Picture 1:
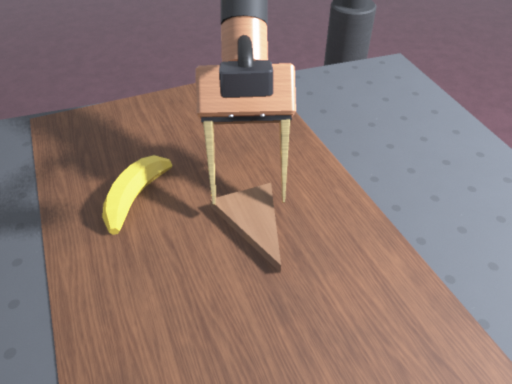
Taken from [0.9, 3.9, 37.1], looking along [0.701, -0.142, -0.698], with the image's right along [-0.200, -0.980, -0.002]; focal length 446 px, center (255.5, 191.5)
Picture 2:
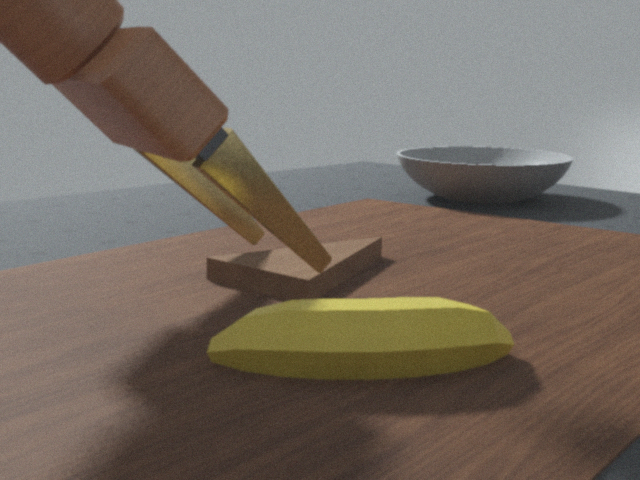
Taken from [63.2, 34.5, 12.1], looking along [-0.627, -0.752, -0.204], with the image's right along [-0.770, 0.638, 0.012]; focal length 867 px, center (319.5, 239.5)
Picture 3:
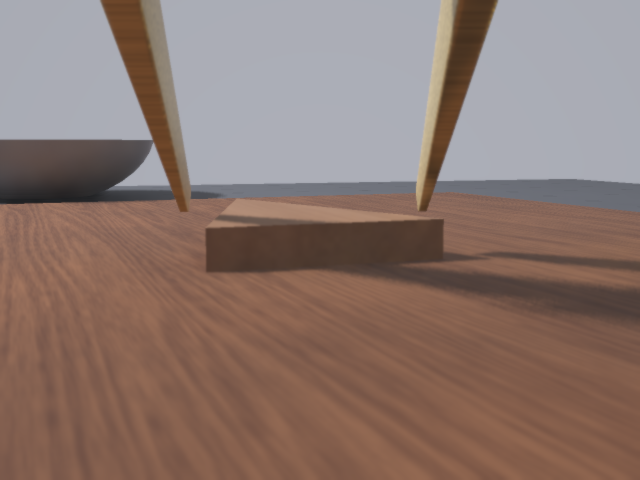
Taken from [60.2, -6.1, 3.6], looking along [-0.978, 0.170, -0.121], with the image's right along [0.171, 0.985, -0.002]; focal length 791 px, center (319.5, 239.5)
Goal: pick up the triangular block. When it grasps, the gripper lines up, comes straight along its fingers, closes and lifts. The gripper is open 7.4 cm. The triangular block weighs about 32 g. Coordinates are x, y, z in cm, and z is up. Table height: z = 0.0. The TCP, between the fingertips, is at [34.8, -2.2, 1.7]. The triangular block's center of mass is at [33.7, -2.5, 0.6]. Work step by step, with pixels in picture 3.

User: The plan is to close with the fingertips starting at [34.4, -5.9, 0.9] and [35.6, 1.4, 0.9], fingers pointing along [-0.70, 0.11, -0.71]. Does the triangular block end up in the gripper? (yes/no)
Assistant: Open fingertips: [188, 228] and [416, 227]
Their height above the table: 0.9 cm
Way in: a finger hits the triangular block at [421, 219].
Answer: no
